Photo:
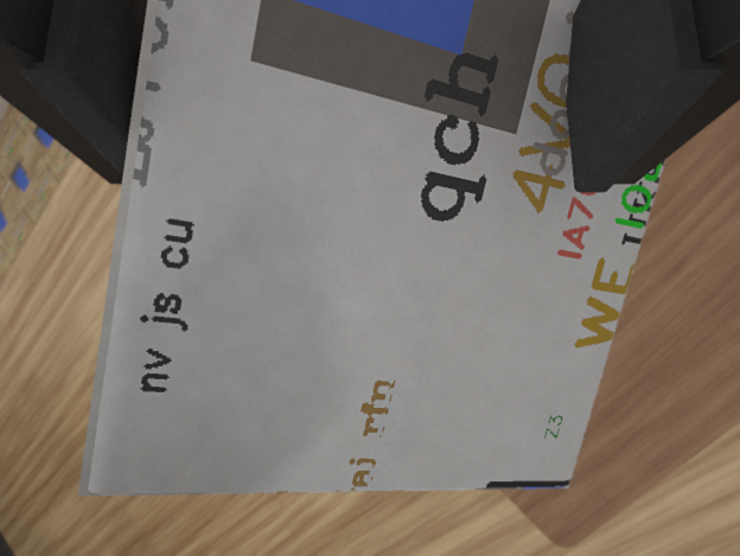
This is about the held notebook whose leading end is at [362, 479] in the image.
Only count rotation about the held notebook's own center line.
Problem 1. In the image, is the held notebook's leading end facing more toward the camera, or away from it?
Away

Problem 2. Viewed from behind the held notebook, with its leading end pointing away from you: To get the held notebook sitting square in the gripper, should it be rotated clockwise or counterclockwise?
Clockwise
